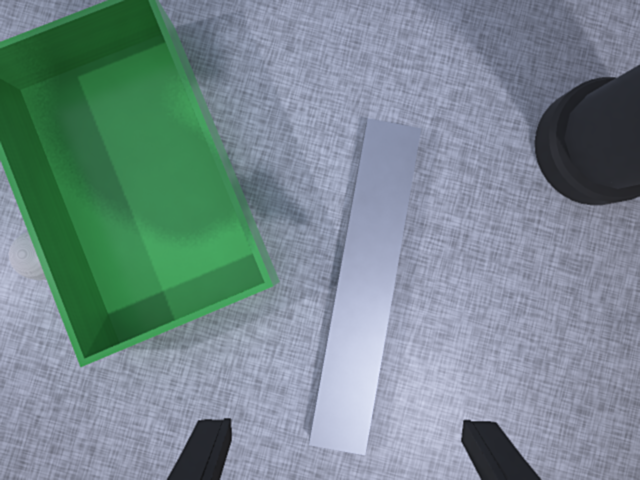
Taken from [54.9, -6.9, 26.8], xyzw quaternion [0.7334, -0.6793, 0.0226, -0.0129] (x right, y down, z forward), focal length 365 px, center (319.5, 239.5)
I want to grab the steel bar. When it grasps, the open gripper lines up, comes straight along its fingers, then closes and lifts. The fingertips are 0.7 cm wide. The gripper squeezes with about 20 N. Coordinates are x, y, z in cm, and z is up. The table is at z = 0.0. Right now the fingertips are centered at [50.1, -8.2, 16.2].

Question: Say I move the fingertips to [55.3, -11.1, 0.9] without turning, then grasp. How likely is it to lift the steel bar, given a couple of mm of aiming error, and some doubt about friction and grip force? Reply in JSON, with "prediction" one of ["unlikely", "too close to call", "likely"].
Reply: {"prediction": "too close to call"}

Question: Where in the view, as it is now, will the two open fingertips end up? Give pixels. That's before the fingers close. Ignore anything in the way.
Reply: [328, 256] and [420, 257]

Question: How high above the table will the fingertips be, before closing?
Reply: 0.9 cm

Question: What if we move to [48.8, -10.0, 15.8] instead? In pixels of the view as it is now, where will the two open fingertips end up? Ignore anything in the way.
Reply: [291, 471] and [512, 472]

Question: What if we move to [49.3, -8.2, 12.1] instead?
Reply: [253, 400] and [418, 401]

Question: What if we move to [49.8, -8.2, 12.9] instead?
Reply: [251, 396] and [425, 397]
